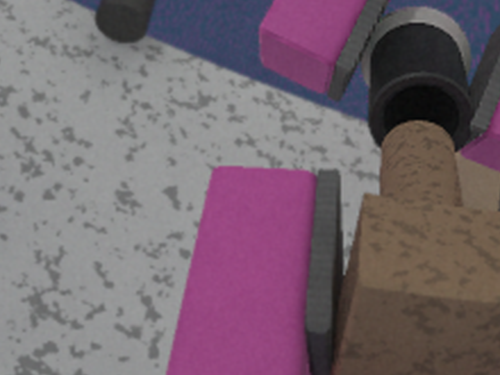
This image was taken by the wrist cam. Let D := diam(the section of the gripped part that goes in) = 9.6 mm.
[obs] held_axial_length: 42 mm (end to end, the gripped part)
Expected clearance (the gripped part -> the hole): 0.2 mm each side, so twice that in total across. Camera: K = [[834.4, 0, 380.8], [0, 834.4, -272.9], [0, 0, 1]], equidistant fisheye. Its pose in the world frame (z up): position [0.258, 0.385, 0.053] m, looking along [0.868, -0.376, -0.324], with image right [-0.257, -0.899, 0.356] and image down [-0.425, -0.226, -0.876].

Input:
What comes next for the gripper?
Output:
Swing the gripped part's tail end 2 deg farther from the camera, pivoting on its tip. Shift the gripped part 0.9 mm right and 3.6 mm closer to the camera. Then guide it straight in.

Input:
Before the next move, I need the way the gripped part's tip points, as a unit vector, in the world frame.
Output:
[0.85, -0.40, -0.35]

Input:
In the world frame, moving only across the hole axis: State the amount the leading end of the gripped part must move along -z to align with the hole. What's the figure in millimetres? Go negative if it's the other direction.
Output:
-3.4

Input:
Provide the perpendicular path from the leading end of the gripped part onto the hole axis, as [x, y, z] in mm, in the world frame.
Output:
[1.4, 0.3, 3.4]

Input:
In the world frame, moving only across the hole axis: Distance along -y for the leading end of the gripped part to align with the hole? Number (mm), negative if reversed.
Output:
-0.3

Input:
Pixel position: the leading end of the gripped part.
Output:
(417, 152)

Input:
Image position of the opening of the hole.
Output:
(421, 121)

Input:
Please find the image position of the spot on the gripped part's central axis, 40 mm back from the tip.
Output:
(429, 346)

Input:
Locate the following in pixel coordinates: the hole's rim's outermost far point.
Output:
(424, 153)

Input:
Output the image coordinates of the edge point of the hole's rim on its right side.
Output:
(460, 117)

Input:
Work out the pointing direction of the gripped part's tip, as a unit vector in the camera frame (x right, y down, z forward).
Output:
[0.01, 0.04, 1.00]

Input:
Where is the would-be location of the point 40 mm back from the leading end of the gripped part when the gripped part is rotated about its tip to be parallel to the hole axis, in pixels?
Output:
(434, 357)

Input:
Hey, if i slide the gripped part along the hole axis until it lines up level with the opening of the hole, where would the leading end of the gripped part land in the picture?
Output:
(417, 145)
